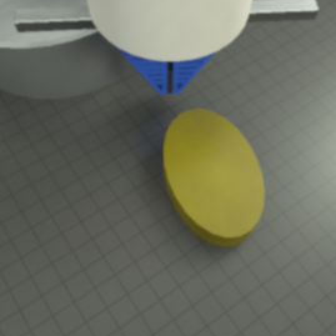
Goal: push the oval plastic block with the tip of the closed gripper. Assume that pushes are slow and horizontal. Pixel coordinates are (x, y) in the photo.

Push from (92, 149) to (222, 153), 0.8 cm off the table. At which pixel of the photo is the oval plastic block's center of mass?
(211, 174)

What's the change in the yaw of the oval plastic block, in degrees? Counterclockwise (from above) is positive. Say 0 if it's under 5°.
-31
